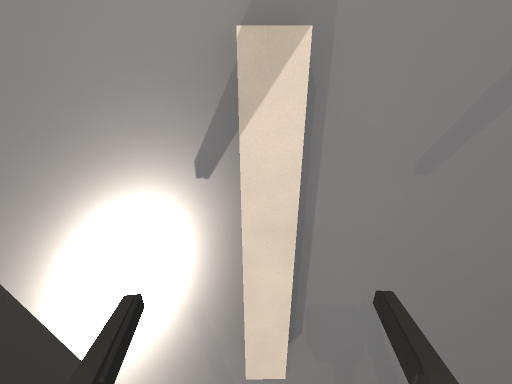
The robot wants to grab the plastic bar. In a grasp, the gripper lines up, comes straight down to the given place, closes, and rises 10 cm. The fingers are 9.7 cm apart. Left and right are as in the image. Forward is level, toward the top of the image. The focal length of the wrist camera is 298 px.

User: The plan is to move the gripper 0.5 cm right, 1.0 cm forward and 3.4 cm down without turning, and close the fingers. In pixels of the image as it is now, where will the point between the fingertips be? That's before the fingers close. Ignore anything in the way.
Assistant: (267, 230)

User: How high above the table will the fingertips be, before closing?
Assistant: 0.8 cm

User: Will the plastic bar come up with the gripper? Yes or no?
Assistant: Yes
